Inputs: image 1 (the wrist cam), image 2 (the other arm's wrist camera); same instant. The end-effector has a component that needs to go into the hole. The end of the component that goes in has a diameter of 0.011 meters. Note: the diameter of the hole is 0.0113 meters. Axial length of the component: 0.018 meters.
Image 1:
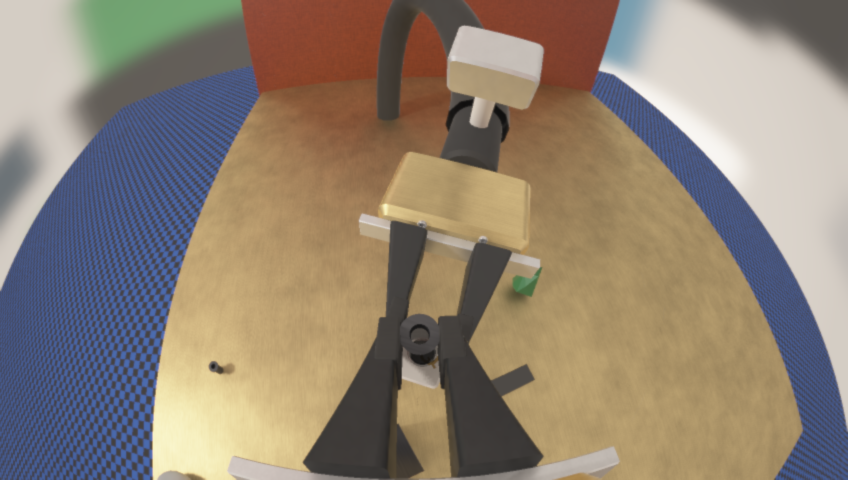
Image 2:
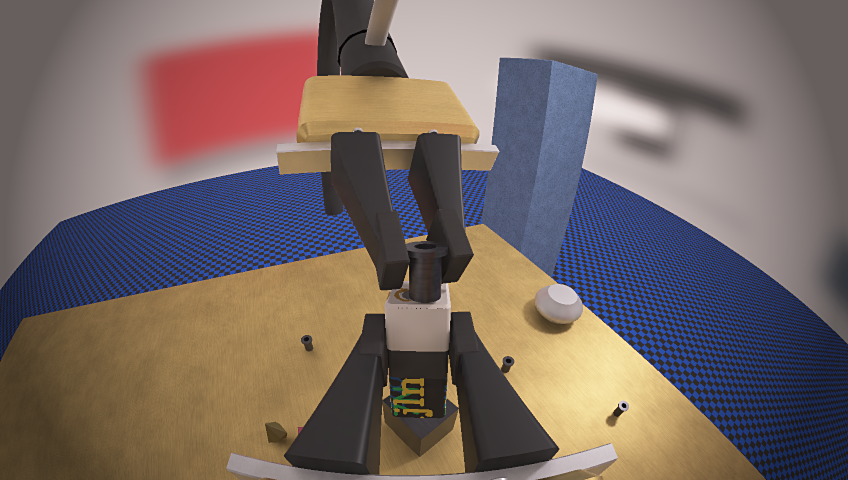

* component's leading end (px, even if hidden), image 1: [419, 337]
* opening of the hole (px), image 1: [422, 351]
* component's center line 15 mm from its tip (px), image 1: [419, 334]
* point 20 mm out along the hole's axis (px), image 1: [422, 351]
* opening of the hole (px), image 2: [417, 293]
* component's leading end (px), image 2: [425, 296]
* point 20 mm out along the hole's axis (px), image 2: [417, 239]
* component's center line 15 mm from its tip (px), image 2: [425, 254]
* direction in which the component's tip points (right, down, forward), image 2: [0.00, 0.97, 0.23]
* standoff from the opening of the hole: 1.2 mm
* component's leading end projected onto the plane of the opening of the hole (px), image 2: [425, 299]
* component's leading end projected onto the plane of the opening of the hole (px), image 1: [419, 337]

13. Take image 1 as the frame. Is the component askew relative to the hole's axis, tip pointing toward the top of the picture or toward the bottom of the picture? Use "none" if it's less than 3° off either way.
none

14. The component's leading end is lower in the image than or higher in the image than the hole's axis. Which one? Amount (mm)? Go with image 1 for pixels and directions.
higher, 6.1 mm

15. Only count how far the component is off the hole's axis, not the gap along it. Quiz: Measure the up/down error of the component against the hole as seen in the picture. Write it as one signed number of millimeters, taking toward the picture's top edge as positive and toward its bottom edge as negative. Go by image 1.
+6.1 mm
